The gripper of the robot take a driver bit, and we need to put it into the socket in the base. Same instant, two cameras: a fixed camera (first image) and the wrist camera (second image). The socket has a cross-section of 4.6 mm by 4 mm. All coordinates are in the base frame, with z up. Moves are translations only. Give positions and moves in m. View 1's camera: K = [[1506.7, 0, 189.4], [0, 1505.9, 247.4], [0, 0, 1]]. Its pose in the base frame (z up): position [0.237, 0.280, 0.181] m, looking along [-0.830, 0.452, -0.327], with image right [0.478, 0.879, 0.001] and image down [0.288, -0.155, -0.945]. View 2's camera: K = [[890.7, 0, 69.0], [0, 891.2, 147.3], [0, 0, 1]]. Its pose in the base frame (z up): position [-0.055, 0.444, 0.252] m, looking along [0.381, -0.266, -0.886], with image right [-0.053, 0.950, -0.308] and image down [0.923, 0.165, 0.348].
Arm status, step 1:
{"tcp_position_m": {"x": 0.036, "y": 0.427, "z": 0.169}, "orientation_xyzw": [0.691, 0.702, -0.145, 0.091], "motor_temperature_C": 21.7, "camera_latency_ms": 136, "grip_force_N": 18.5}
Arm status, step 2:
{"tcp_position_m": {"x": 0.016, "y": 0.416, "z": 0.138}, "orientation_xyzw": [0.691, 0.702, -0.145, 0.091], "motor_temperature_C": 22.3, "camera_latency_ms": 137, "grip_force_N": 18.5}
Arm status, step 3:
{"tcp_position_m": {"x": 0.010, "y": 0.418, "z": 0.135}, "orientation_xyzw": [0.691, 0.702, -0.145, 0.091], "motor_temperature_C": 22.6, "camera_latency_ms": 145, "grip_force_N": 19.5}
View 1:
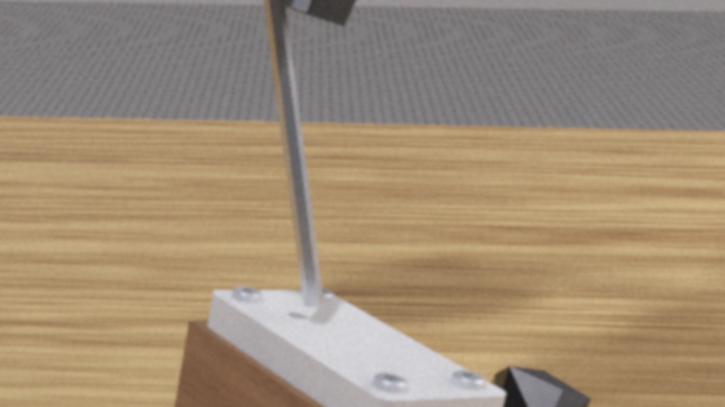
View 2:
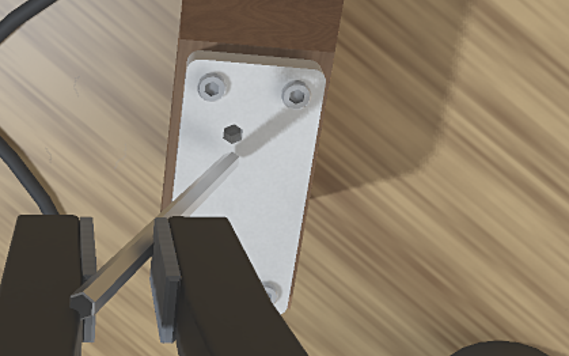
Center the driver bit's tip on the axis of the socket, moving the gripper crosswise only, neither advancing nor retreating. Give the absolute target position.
{"x": 0.006, "y": 0.418, "z": 0.135}
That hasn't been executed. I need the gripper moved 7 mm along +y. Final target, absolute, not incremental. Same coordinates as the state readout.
{"x": 0.010, "y": 0.425, "z": 0.135}
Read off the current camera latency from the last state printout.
145 ms
